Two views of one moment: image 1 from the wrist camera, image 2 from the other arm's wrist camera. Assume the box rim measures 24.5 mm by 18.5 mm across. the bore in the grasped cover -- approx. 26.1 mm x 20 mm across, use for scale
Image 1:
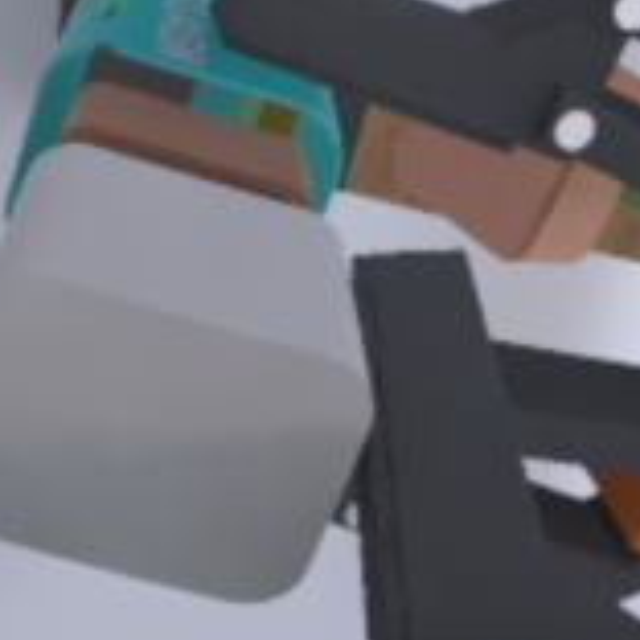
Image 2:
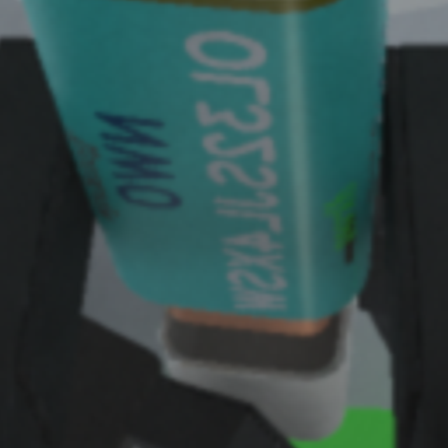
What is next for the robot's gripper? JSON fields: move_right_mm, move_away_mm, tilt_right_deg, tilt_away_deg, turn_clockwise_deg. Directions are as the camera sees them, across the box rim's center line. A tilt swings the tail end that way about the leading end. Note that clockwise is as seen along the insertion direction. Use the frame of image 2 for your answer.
{"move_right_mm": 0.1, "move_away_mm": 0.3, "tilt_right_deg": 0, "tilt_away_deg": 0, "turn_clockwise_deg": 0}
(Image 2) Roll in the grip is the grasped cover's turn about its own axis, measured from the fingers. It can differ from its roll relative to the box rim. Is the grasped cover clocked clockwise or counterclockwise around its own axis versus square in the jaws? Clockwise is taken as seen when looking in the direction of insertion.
clockwise
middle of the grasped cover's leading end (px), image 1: [163, 290]
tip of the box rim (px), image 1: [164, 244]
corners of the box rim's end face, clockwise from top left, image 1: [65, 117], [320, 194], [258, 360], [14, 288]
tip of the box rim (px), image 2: [259, 234]
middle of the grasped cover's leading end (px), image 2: [263, 270]
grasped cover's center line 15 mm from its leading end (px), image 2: [268, 314]
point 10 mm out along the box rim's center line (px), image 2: [263, 268]
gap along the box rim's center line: 9.8 mm
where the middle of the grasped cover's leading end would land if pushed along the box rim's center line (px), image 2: [258, 236]
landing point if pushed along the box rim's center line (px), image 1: [168, 245]
